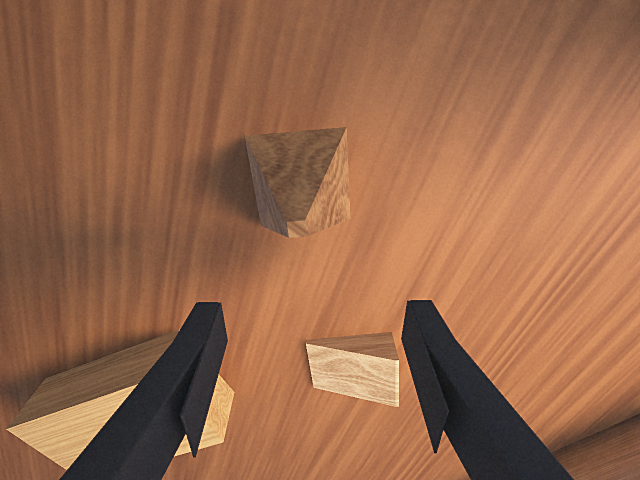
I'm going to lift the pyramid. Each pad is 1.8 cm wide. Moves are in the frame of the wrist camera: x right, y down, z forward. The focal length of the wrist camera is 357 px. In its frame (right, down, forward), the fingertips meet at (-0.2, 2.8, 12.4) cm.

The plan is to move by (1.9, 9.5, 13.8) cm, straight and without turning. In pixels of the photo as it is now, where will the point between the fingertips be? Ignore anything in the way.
(343, 407)

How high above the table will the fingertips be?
-1.0 cm

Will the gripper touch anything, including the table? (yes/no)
yes

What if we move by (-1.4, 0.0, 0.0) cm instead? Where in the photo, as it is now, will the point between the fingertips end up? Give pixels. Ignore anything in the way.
(272, 321)

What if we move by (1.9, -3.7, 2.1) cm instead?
(363, 218)

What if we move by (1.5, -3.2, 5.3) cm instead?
(345, 231)

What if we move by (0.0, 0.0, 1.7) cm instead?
(315, 311)
